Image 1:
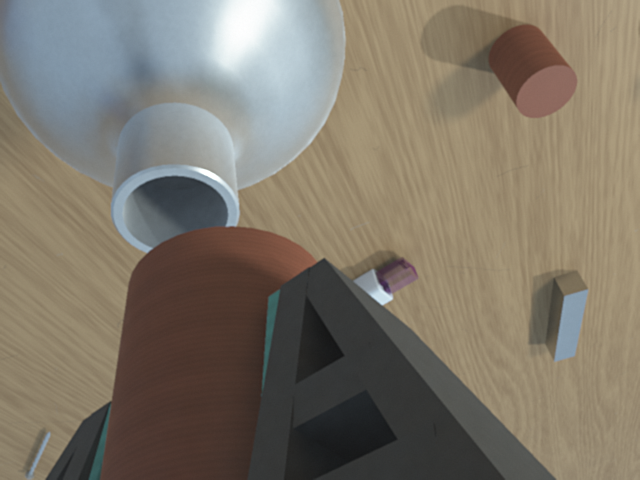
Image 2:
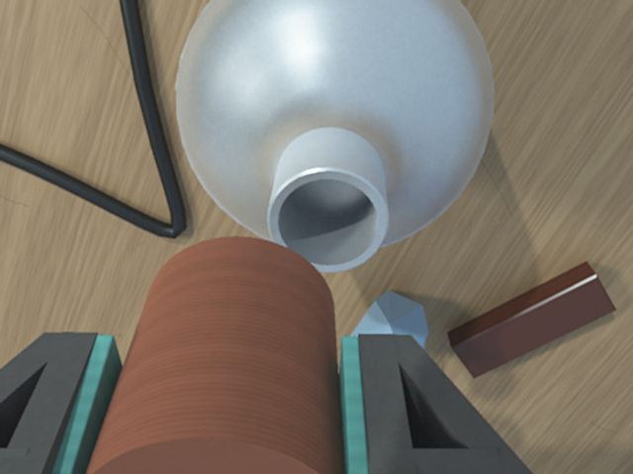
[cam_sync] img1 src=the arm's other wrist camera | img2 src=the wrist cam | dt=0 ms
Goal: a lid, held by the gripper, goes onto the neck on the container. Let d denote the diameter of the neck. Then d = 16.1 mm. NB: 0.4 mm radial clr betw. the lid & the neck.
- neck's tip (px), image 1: (176,216)
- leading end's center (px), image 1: (229,293)
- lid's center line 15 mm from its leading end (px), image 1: (229,429)
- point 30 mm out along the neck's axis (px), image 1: (175,427)
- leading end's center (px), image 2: (242,312)
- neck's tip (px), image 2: (327,224)
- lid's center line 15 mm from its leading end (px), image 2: (227,424)
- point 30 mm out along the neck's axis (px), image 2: (319,389)
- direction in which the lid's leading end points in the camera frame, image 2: [-0.01, -0.54, 0.84]
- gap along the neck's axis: 19.1 mm
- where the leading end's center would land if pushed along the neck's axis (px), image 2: (262,222)
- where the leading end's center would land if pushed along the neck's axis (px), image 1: (220,175)
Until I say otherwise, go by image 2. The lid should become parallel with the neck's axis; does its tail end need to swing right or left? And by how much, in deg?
left, 3.2°
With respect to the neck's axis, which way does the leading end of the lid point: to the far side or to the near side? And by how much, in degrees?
near side, 1.0°
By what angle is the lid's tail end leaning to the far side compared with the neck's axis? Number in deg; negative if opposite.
1.0
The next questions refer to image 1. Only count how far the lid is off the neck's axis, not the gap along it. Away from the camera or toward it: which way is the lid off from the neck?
toward
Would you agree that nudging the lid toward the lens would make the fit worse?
Yes
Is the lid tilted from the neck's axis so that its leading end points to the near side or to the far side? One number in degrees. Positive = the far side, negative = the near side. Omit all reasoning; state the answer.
-1.4
